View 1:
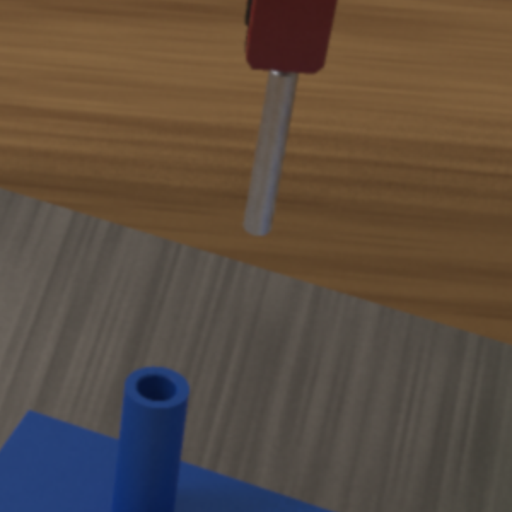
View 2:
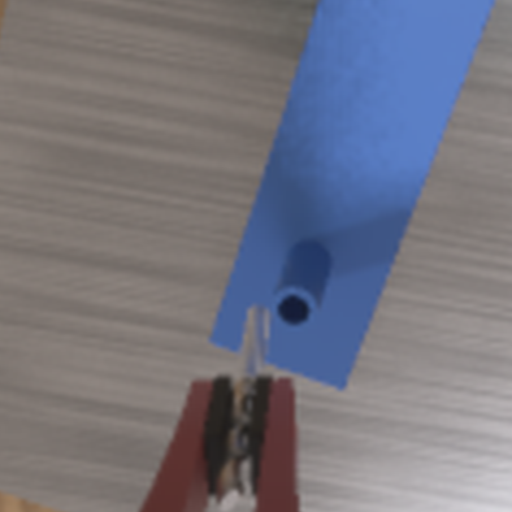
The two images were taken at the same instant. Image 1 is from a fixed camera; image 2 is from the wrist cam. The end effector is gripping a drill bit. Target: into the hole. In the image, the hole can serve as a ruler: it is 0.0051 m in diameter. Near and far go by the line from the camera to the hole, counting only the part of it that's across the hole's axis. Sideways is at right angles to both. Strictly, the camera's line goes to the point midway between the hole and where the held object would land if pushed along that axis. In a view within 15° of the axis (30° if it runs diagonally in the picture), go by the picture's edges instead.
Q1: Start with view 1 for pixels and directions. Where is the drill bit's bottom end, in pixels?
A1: (257, 228)
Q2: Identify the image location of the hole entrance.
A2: (157, 387)
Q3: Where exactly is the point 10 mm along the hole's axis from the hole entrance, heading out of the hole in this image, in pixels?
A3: (164, 325)
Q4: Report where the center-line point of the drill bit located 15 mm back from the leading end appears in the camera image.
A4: (273, 132)
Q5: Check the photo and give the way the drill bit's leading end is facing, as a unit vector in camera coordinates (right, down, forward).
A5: [-0.02, 0.69, 0.73]
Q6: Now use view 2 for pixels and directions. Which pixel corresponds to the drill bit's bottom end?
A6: (259, 315)
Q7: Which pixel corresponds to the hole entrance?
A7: (293, 310)
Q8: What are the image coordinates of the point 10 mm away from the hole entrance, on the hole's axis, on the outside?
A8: (286, 335)
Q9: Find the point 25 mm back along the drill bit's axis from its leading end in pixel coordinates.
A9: (247, 387)
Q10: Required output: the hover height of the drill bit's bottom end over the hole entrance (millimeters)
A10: 25
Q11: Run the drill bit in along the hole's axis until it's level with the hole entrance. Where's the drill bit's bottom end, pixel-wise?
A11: (281, 253)
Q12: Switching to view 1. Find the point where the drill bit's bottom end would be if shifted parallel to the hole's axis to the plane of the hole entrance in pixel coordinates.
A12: (235, 385)
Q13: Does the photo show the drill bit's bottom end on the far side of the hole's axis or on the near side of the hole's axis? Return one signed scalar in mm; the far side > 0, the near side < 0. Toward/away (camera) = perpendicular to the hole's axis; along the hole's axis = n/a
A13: 2
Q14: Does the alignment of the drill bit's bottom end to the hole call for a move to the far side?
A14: No
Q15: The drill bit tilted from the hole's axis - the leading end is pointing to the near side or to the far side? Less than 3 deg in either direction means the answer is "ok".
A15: Far side
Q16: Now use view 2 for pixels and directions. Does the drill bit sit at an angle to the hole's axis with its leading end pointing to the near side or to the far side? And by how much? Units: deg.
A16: 2.5 deg to the far side
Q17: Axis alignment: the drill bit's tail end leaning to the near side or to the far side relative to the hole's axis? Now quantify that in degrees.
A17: 2.5 deg to the near side
